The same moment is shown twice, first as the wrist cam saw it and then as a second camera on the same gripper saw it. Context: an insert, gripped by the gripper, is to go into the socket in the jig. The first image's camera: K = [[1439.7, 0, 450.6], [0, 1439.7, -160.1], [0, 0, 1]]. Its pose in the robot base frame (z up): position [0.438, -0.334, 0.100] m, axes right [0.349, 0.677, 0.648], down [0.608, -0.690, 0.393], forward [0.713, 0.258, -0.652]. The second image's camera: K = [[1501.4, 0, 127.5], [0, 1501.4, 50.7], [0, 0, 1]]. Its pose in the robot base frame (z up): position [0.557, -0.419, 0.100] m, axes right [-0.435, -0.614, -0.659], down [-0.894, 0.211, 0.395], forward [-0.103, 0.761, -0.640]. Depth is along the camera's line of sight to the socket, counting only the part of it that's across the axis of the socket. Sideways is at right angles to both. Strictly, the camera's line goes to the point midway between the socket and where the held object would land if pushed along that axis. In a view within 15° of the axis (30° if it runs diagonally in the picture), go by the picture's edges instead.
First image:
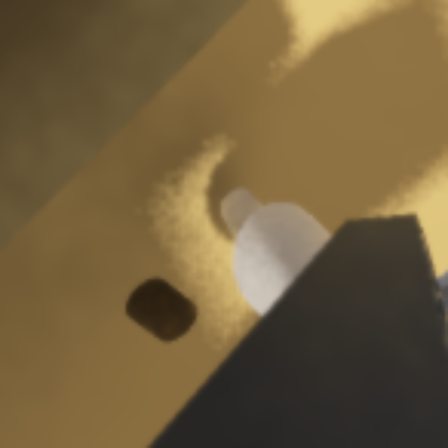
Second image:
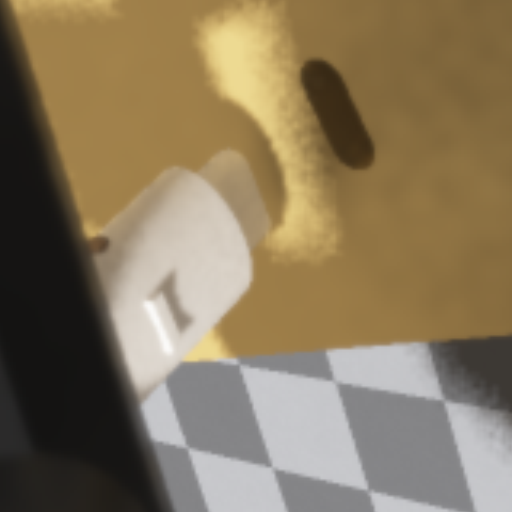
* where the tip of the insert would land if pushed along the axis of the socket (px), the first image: (227, 205)
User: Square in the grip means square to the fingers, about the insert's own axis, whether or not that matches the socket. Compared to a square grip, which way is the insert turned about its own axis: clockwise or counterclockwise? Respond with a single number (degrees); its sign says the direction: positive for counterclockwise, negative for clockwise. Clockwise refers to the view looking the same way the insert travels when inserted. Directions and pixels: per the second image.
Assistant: 0
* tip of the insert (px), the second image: (245, 190)
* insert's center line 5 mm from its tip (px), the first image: (277, 256)
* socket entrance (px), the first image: (162, 310)
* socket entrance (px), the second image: (337, 114)
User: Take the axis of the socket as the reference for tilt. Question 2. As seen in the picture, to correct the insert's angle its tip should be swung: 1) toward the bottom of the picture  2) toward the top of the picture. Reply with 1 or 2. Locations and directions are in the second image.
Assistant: 1
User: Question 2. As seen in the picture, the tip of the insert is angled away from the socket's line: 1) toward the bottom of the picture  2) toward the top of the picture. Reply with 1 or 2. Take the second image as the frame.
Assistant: 2
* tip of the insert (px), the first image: (245, 223)
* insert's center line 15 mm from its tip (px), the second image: (124, 313)
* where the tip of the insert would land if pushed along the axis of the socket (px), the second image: (266, 175)
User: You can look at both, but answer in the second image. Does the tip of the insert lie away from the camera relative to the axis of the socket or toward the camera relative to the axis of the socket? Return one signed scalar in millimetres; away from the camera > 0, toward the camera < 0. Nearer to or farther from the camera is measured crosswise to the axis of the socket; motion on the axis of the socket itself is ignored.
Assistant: 9.9
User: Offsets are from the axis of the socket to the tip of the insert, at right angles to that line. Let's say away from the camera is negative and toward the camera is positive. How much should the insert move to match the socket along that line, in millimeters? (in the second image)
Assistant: +9.9 mm
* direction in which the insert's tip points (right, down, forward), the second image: [0.60, -0.50, 0.62]
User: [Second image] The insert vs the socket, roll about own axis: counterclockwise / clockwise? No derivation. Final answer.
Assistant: clockwise
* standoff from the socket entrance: 2.6 mm
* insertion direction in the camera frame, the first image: [-0.65, -0.39, 0.65]
